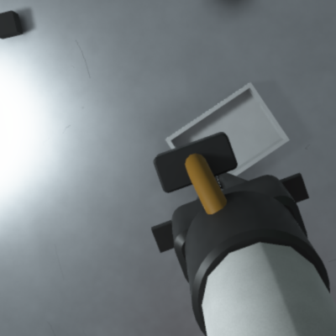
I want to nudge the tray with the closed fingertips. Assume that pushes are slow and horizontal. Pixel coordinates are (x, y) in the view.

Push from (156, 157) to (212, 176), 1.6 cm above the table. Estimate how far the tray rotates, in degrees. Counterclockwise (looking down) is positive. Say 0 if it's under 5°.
27

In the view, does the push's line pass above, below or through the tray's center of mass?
Below it

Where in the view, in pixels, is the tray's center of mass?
(226, 139)

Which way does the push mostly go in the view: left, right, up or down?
right
